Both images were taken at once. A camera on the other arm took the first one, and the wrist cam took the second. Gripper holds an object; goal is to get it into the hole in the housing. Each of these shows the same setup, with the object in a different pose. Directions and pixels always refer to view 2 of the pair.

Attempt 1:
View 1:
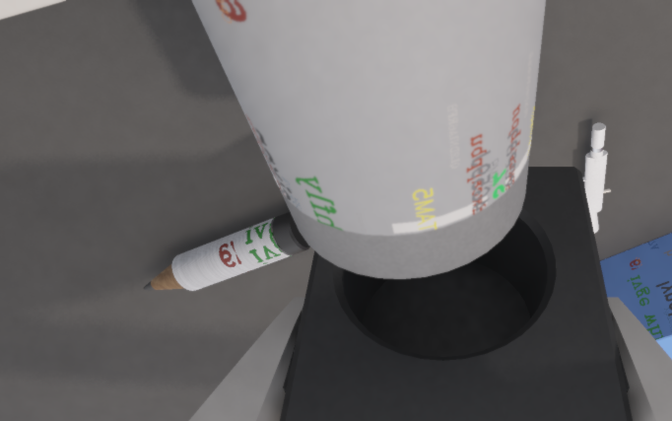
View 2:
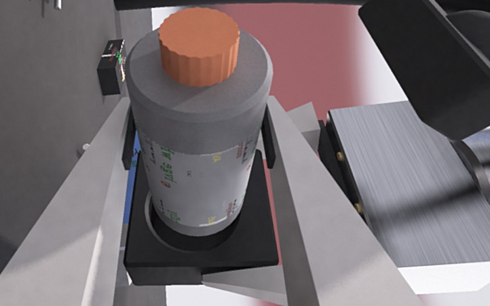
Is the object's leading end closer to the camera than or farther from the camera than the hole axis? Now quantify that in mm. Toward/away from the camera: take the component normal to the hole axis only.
7.0 mm closer
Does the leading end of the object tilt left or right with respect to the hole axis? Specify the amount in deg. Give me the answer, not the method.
1 degree left
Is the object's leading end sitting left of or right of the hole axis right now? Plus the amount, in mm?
3.1 mm right
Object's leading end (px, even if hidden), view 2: (197, 191)
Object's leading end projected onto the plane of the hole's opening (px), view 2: (198, 214)

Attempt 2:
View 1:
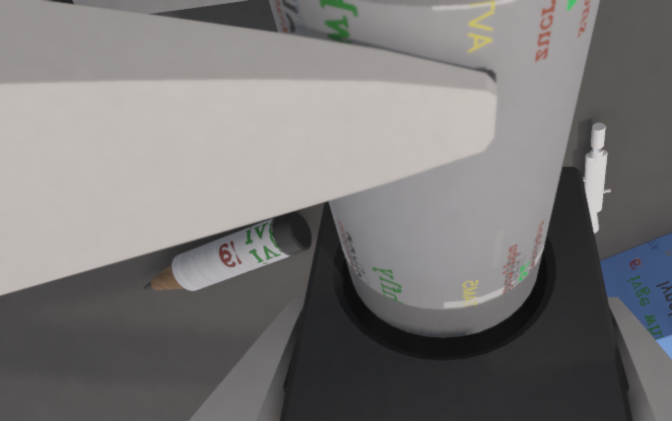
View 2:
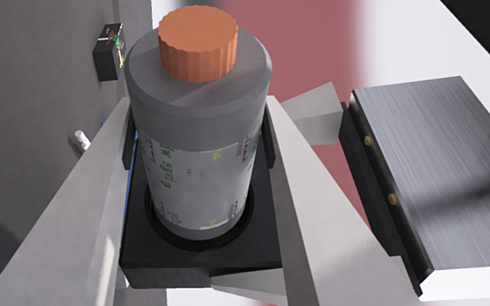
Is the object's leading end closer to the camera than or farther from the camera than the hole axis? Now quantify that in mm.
0.0 mm
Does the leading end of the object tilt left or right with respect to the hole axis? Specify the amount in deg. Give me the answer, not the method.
0 degrees
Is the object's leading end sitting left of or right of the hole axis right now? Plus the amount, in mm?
0.0 mm
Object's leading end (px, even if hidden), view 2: (199, 195)
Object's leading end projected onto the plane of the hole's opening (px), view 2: (199, 195)
